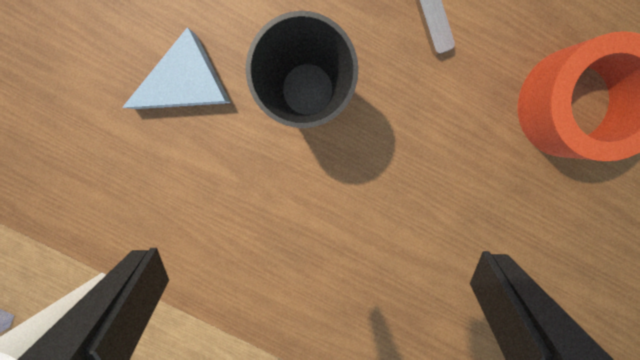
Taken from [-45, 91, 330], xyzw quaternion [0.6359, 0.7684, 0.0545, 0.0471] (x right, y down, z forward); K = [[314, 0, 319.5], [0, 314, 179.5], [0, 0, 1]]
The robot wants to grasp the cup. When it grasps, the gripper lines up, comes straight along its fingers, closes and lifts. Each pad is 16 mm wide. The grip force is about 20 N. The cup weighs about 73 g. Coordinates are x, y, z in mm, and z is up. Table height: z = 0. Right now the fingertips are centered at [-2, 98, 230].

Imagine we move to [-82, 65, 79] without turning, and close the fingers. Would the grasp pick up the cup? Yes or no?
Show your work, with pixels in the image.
Open fingertips: [230, 80] and [365, 81]
Their height above the table: 79 mm
Way in: clear.
The fingers overlap it by 26 mm from their tips.
Width at the pads: 78 mm
Once gripped, the pads press on it head-on.
Weight: about 73 g
Center of mass: [305, 82]
The pads can hold that.
Answer: Yes

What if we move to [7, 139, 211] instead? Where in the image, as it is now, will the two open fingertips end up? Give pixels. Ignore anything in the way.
[285, 284] and [545, 287]
